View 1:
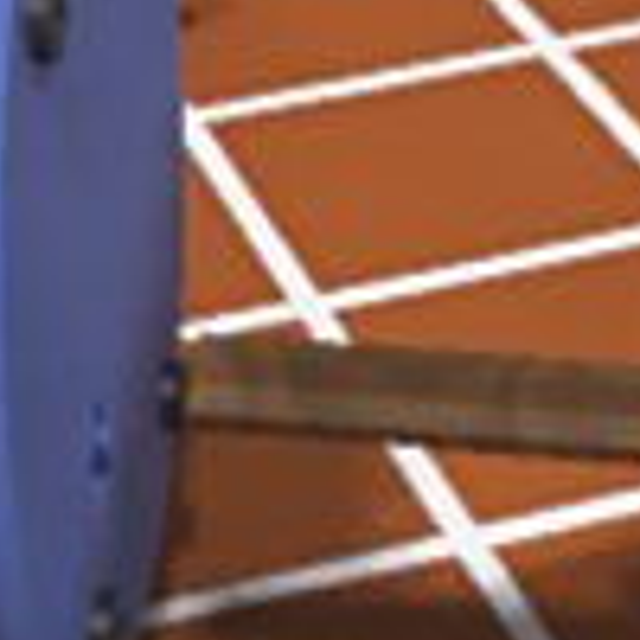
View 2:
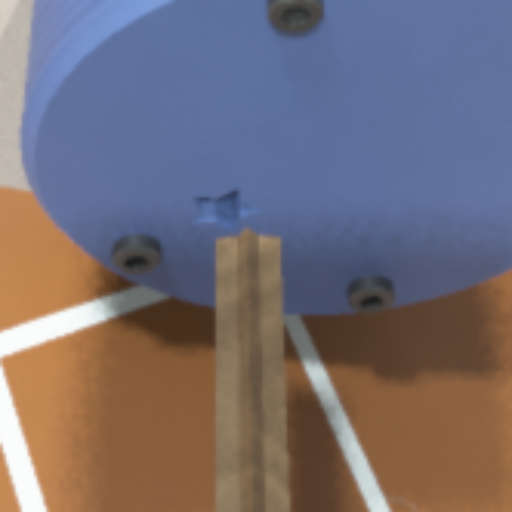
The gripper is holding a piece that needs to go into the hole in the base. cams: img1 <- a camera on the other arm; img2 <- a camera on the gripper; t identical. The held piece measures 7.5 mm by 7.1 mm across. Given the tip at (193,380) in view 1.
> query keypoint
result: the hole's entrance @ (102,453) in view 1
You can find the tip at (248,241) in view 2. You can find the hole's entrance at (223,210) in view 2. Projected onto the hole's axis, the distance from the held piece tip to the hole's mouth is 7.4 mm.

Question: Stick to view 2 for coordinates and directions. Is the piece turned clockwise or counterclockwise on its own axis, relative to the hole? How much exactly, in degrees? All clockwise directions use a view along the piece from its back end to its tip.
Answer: 22° counterclockwise

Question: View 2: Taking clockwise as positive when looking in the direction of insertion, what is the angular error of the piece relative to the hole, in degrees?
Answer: -22°

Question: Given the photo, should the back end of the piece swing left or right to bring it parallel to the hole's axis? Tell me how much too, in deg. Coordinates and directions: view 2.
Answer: 2° right

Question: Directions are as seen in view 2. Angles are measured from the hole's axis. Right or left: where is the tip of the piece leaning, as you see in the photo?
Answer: right

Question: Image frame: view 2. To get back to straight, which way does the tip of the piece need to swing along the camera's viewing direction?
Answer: Away from the camera

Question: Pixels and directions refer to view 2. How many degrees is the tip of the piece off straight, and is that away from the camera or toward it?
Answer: 3°, toward the camera

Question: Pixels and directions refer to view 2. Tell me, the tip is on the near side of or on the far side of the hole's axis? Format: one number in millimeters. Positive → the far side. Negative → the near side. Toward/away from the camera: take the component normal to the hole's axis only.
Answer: -5.9

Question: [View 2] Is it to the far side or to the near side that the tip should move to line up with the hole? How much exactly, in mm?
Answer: 5.9 mm to the far side

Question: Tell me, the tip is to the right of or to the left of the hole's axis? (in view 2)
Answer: right

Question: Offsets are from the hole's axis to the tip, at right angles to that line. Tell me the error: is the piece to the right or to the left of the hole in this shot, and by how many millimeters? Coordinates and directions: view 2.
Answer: To the right, 2.9 millimeters

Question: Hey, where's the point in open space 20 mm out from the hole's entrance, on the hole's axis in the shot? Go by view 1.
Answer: (365,460)

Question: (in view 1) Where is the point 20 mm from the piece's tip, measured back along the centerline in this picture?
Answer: (461,401)

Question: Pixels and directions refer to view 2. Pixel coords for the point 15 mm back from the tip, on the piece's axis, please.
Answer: (250,381)

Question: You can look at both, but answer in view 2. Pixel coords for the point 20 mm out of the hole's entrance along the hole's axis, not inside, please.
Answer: (228,383)

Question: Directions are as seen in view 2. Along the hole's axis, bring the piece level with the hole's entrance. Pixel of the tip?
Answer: (245,182)

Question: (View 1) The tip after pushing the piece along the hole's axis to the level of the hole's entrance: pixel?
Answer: (95,378)
